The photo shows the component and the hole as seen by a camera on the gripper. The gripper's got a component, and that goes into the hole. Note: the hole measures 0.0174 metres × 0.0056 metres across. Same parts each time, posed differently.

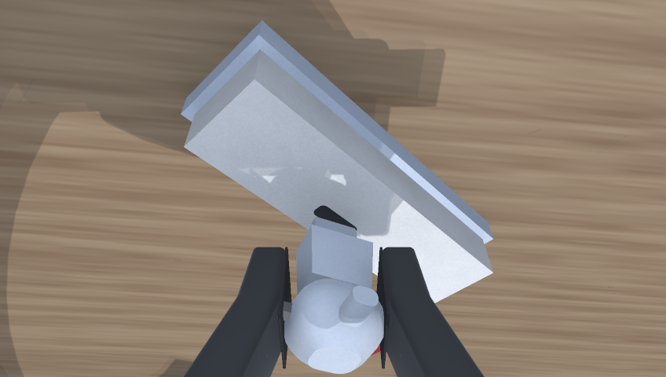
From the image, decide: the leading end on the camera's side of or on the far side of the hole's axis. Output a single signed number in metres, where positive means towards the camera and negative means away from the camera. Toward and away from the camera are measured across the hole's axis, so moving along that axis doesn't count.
0.0005
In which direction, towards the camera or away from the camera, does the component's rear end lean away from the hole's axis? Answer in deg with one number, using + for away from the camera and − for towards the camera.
-1
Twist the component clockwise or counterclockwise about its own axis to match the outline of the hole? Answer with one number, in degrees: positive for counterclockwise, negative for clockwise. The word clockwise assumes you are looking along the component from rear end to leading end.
-23
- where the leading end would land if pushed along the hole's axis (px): (334, 220)
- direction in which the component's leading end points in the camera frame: [0.00, -0.65, 0.76]

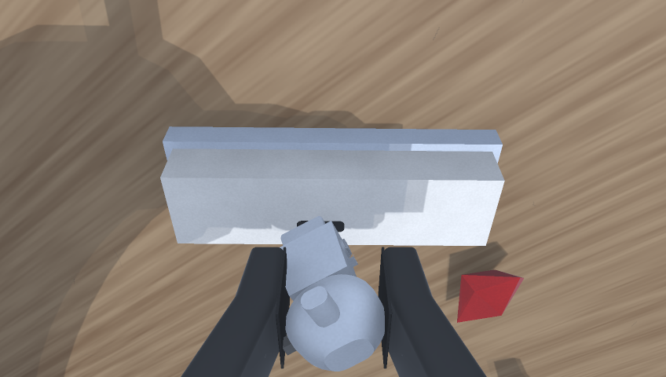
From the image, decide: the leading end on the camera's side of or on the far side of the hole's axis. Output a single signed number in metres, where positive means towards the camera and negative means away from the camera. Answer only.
0.0119
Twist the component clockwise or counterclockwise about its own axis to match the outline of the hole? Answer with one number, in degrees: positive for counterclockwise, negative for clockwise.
-22
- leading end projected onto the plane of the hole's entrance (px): (303, 201)
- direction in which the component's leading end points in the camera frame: [-0.30, -0.61, 0.73]
